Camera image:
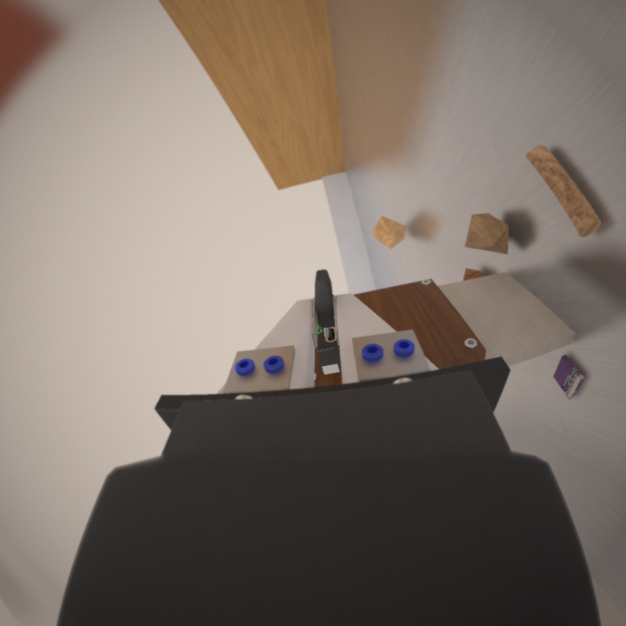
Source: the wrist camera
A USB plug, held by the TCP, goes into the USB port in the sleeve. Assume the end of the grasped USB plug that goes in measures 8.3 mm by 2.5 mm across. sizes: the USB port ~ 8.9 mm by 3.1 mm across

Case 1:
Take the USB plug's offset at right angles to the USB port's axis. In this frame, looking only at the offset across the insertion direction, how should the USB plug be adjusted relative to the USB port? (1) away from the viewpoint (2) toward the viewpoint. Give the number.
1

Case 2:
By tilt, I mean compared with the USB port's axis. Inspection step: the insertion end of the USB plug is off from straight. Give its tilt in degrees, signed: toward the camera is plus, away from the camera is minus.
-10°

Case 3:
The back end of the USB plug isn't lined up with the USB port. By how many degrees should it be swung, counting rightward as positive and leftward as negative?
-7°

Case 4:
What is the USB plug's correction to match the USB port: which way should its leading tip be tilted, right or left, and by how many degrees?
Right, 7 degrees

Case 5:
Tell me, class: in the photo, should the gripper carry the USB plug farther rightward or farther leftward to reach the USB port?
It should carry it farther rightward.
